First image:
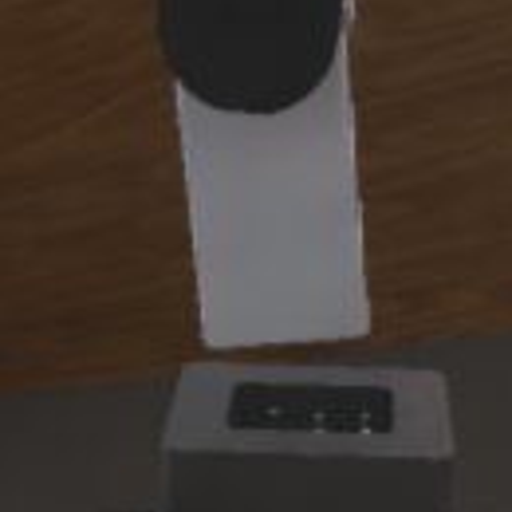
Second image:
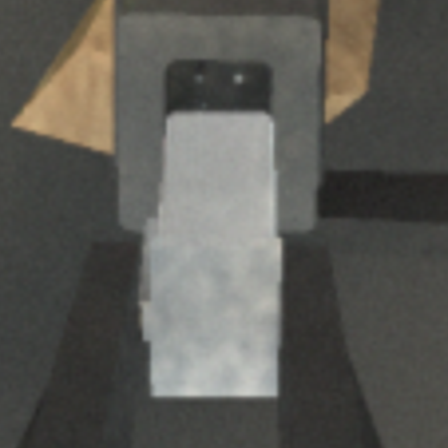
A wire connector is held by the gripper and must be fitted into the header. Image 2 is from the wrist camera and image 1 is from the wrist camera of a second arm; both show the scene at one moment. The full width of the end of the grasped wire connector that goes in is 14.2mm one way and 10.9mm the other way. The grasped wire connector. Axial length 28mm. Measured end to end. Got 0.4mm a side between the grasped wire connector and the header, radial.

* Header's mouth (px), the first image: [311, 407]
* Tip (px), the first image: [288, 324]
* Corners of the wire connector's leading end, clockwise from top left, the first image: [213, 311], [367, 299], [368, 338], [203, 350]
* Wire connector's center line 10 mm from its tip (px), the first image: [278, 216]
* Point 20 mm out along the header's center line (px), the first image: [318, 193]
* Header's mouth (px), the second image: [218, 125]
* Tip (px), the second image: [219, 172]
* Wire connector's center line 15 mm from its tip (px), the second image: [217, 246]
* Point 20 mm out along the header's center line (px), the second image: [215, 196]
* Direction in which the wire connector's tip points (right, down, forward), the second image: [-0.05, -0.39, 0.92]
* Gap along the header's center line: 8 mm
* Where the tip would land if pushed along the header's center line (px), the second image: [220, 145]
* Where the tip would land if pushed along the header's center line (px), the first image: [286, 407]
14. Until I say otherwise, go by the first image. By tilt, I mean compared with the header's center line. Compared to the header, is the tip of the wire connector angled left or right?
Right.
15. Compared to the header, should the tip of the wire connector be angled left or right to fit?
Left.
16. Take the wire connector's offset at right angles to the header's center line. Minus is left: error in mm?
-2 mm
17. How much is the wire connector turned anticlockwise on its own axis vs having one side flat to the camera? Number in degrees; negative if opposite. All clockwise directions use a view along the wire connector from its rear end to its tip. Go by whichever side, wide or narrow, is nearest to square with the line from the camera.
-4
